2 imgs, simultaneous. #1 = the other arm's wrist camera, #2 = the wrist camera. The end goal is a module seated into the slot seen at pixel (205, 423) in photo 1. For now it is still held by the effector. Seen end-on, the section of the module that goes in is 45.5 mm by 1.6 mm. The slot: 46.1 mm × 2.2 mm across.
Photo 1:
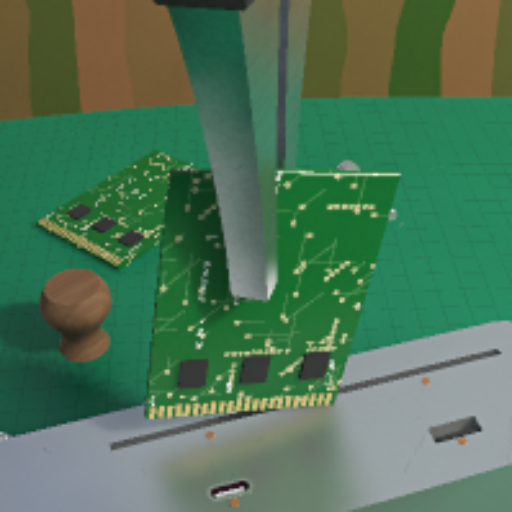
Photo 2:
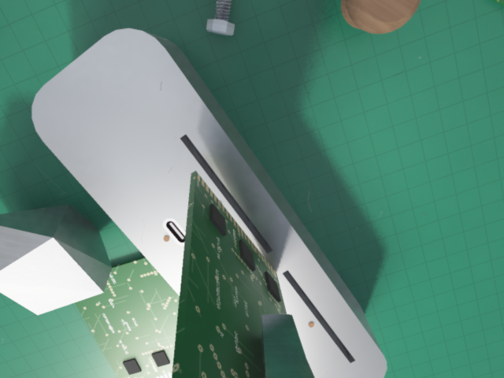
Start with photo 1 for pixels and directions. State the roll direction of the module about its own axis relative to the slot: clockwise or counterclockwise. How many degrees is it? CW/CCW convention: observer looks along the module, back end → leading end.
2.2° clockwise
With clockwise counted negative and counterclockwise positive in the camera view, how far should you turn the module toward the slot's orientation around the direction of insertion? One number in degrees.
+2.2°
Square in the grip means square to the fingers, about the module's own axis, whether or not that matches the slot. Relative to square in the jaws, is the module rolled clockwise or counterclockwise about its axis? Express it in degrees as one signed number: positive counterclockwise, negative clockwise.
31.3
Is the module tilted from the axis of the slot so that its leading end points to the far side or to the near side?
near side
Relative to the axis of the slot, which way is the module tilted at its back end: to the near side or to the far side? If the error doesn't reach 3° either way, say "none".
none
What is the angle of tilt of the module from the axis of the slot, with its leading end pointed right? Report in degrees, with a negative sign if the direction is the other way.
-10.5
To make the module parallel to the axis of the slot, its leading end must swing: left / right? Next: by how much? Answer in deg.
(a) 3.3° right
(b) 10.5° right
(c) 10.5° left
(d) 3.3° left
b
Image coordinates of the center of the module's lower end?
(241, 409)
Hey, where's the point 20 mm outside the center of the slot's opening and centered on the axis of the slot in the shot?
(199, 361)
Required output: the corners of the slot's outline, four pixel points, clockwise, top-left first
(109, 443), (297, 397), (300, 403), (111, 450)
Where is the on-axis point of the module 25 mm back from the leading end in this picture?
(258, 326)
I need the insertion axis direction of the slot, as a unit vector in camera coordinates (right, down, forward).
[0.01, 0.68, 0.73]
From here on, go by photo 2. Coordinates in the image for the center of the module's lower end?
(237, 227)
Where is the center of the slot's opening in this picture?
(228, 197)
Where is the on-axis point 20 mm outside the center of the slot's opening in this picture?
(225, 224)
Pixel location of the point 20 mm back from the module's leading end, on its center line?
(243, 271)
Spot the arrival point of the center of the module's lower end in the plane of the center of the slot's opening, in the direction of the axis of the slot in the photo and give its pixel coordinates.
(238, 221)
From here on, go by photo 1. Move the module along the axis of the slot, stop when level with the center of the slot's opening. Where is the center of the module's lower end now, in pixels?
(242, 422)
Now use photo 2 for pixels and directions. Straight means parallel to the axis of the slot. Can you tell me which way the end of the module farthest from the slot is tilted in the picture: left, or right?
Right
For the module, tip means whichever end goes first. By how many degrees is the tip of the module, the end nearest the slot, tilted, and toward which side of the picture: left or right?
6.3° to the left
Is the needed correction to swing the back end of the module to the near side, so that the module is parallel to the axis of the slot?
yes
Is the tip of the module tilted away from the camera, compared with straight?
No
